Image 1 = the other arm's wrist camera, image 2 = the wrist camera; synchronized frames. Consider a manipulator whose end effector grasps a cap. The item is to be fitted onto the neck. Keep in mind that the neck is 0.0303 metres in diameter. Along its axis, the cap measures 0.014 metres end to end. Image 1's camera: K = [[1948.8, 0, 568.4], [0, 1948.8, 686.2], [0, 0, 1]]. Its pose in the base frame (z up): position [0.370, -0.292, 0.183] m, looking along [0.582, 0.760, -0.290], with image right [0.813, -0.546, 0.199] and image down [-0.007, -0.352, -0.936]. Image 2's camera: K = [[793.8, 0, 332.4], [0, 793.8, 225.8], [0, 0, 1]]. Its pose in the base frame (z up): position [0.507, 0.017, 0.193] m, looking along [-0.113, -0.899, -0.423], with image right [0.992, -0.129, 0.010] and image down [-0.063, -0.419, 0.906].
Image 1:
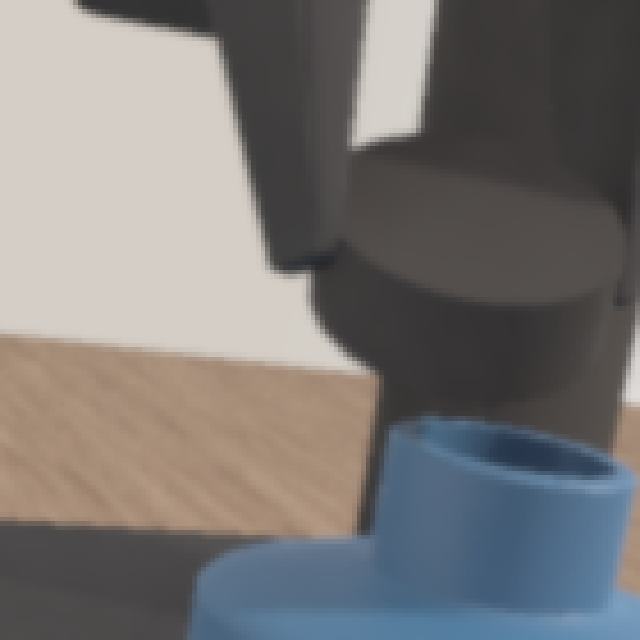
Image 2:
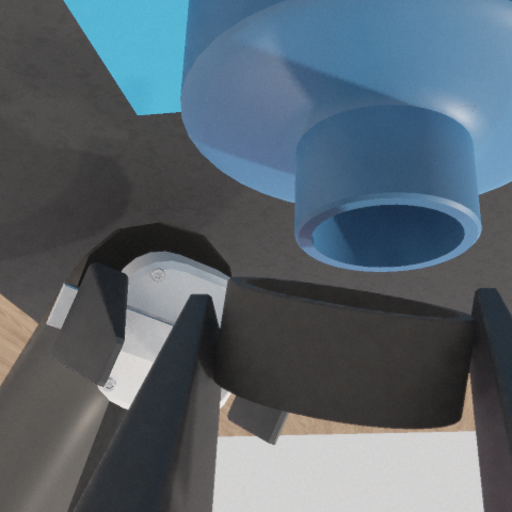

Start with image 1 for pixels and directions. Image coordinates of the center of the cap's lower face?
(455, 313)
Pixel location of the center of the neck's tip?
(515, 450)
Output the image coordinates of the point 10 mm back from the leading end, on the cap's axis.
(470, 242)
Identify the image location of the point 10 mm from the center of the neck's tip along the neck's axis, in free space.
(531, 368)
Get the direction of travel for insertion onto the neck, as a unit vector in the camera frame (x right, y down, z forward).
[-0.20, 0.94, 0.29]
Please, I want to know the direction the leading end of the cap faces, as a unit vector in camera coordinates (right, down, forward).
[-0.21, 0.70, 0.68]
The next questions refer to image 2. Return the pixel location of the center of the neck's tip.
(387, 238)
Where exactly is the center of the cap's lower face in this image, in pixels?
(352, 297)
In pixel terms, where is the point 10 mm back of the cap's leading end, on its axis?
(341, 365)
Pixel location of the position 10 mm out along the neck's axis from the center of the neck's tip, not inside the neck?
(390, 296)
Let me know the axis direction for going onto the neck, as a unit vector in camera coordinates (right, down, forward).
[-0.01, -0.91, 0.42]
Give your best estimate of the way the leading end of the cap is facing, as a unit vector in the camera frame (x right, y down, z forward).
[0.16, -0.99, 0.01]
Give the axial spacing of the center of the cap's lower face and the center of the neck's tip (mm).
13.7 mm
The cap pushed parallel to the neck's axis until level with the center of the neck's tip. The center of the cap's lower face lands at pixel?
(350, 211)
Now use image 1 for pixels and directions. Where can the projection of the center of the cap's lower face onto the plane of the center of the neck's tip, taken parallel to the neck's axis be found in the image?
(435, 424)
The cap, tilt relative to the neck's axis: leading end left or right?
left
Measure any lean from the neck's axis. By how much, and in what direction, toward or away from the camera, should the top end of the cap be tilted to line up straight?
26.3° away from the camera
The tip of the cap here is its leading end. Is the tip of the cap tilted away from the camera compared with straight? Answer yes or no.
yes
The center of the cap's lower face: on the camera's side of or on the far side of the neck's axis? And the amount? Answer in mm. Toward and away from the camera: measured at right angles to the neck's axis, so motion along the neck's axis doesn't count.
far side, 6.5 mm
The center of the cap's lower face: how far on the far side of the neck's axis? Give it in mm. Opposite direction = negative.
6.5
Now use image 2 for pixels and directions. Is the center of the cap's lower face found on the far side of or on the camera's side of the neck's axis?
camera's side
